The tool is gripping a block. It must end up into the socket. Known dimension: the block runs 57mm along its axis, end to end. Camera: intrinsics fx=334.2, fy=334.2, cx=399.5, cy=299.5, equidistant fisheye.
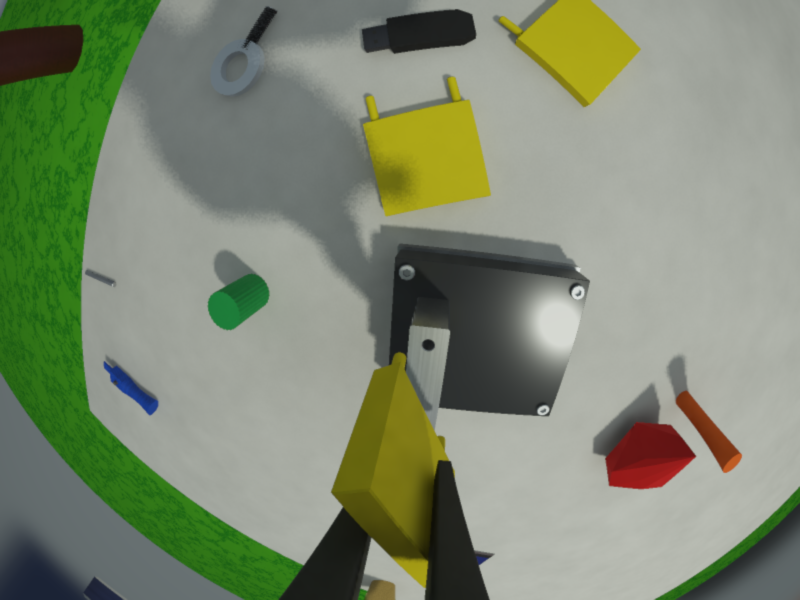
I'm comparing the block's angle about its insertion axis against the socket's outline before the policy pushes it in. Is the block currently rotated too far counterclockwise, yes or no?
Yes.

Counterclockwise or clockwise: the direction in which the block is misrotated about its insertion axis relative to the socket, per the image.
counterclockwise

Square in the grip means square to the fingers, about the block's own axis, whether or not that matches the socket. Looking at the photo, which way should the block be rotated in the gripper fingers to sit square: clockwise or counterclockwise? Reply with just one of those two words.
clockwise

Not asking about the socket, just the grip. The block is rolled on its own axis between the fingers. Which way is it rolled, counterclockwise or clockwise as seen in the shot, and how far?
Counterclockwise, 27°

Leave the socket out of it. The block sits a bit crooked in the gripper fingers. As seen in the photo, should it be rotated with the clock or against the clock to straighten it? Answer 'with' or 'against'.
with

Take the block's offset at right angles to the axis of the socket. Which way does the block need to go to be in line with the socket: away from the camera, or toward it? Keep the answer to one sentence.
It needs to go away from the camera.

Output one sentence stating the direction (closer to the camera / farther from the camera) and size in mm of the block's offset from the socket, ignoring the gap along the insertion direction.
The block is 3.0 mm closer to the camera.
